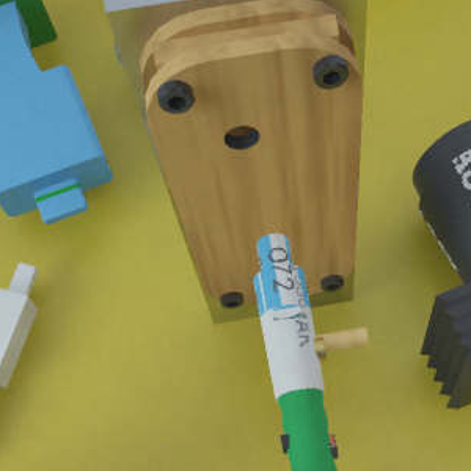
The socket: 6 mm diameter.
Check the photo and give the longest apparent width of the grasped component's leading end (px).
32
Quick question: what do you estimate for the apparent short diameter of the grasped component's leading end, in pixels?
15
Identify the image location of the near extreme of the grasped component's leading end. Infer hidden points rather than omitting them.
[271, 233]
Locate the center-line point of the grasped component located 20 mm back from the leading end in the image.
[292, 353]
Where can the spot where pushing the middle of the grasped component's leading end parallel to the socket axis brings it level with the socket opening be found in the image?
[254, 144]
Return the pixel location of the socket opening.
[241, 138]
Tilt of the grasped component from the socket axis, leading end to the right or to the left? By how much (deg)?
0 deg
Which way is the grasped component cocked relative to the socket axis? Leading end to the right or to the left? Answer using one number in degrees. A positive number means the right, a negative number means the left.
0
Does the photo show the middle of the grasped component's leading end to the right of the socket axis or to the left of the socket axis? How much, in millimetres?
2 mm right
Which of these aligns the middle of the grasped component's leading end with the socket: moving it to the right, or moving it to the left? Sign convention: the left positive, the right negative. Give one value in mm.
2
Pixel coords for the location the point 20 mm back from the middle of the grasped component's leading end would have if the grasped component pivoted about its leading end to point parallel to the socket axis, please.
[292, 351]
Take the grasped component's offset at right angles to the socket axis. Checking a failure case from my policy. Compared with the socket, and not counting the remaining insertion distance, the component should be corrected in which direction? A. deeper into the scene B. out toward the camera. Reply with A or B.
B
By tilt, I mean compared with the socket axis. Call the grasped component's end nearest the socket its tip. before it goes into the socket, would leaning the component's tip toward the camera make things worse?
yes
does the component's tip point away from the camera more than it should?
no
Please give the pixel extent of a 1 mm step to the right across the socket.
5.9
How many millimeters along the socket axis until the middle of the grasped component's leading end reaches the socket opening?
19 mm
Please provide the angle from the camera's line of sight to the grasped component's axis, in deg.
63
